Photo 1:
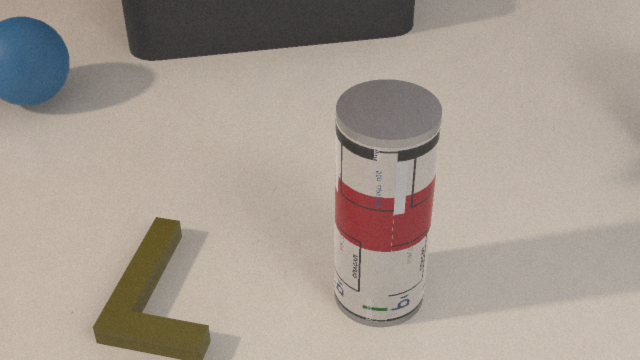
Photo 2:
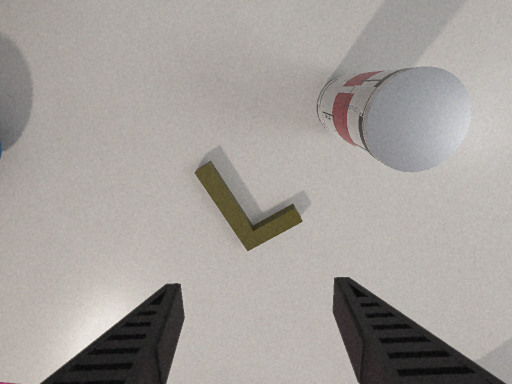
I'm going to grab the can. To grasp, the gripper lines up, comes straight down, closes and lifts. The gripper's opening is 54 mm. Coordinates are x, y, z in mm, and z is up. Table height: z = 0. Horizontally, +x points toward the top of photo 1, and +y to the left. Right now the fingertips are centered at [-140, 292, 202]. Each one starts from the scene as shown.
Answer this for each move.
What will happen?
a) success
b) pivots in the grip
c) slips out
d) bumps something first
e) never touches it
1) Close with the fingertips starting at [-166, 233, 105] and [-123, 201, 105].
c
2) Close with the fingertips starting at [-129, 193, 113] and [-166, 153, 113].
d
